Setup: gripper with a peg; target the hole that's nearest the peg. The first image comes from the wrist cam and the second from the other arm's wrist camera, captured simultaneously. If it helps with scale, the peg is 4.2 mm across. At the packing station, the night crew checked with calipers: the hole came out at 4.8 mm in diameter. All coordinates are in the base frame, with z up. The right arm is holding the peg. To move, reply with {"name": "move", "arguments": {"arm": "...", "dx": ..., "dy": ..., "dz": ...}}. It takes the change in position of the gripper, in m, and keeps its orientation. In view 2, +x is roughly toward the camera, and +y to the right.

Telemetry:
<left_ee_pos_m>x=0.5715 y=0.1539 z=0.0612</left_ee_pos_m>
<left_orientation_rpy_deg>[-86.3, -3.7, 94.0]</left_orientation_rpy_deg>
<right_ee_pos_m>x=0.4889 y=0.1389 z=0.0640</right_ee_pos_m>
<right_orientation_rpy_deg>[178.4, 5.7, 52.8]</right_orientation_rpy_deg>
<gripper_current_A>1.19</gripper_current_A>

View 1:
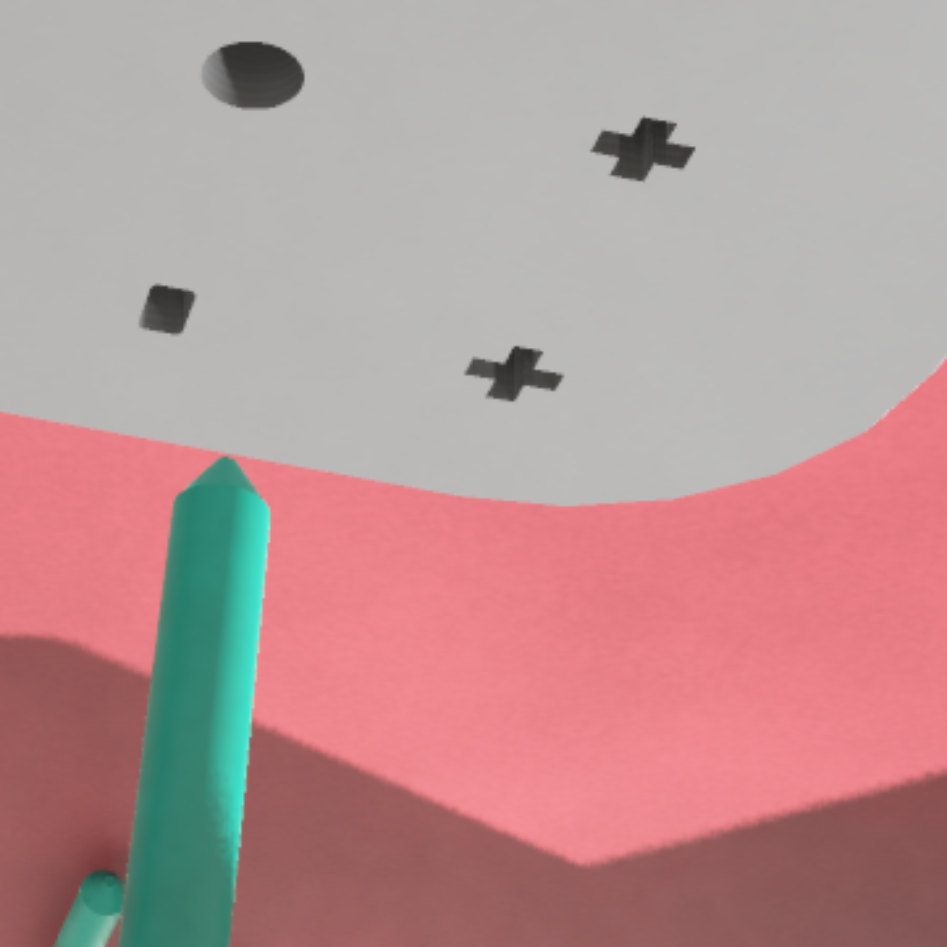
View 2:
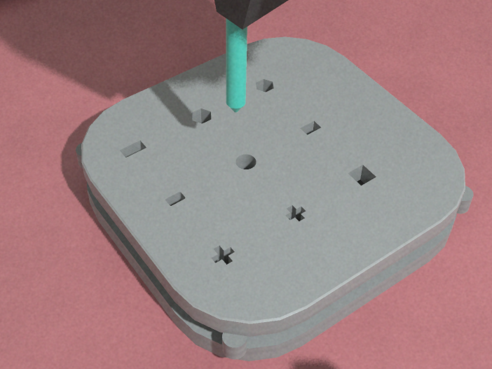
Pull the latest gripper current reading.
1.19 A

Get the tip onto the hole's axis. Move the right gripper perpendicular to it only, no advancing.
{"name": "move", "arguments": {"arm": "right", "dx": -0.0029, "dy": 0.0022, "dz": 0.0000}}

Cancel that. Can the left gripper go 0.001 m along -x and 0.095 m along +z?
{"name": "move", "arguments": {"arm": "left", "dx": -0.0010, "dy": 0.0000, "dz": 0.0950}}
